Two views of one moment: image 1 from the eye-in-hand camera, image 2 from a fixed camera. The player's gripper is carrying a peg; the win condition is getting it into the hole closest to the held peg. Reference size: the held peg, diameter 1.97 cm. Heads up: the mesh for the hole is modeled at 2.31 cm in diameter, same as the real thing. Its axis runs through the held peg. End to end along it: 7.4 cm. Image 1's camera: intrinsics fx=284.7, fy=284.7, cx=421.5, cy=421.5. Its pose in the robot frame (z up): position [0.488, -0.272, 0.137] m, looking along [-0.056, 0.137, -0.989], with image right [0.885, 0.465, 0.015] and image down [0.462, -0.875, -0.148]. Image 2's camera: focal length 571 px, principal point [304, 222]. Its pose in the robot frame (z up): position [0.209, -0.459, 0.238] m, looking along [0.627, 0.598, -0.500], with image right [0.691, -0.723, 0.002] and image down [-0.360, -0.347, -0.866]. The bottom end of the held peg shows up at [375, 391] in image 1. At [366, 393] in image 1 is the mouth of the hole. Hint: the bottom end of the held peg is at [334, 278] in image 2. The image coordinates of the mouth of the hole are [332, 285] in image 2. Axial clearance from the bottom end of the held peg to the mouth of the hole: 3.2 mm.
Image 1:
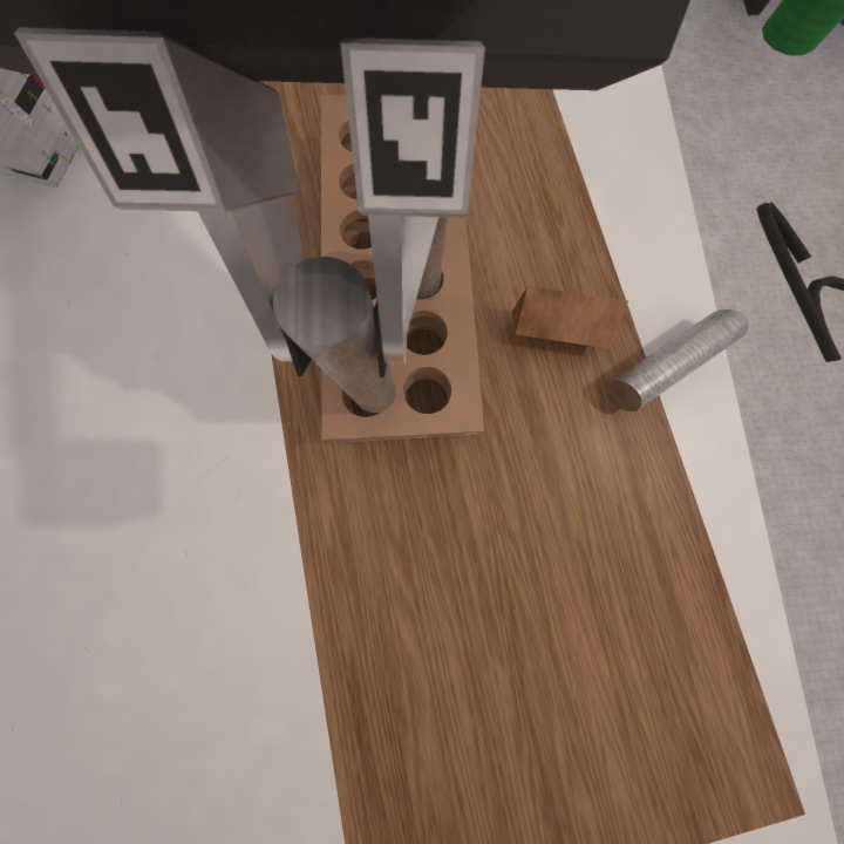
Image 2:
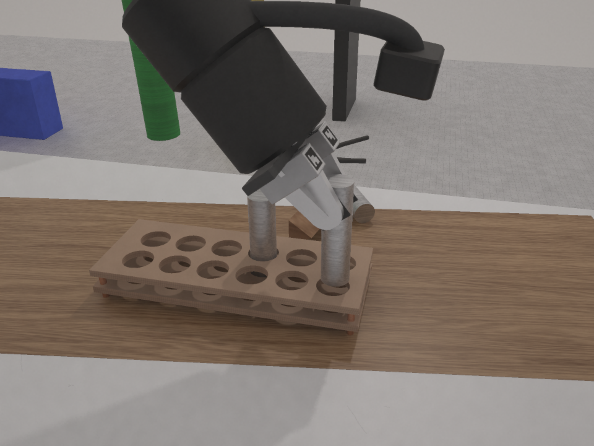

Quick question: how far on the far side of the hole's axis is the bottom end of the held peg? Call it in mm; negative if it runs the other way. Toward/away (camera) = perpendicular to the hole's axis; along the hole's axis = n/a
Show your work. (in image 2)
Image 2: tip at [334, 278], hole at [332, 285]
Image 1: tip at [375, 391], hole at [366, 393]
Let g be the gap along the axis, d the offset away from image 2's camera, and s the offset to the right in image 2
s ≈ 1.2 mm
In image 2 it looks 5.3 mm out along the axis: 0.81 g + 0.59 d = 5.3
In image 1 it looks 3.8 mm across the axis (right is positive): 0.91 d - 0.41 s = 3.8
Solving: g = 3.1 mm, d = 4.7 mm
Final answer: 4.7
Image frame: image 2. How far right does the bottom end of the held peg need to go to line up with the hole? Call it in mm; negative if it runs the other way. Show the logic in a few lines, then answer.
Tip at [334, 278], hole at [332, 285]
Gap along the axis ≈ 3.2 mm
Pushed straight in, it lands at [334, 281]
Its miss has a component of 1.7 px right
Scale that way ≈ 1.46 px/mm
Offset = 1.7 / 1.46 = 1.2 mm
Final answer: -1.2
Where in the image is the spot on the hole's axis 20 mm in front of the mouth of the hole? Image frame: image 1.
[357, 380]
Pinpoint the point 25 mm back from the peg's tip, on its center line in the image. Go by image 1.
[365, 374]
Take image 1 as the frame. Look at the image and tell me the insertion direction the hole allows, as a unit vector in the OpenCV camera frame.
[-0.01, 0.15, 0.99]
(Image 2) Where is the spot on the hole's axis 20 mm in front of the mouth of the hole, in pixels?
[333, 261]
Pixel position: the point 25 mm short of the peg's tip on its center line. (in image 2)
[336, 247]
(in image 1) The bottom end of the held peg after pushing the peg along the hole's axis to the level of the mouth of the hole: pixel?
[376, 393]
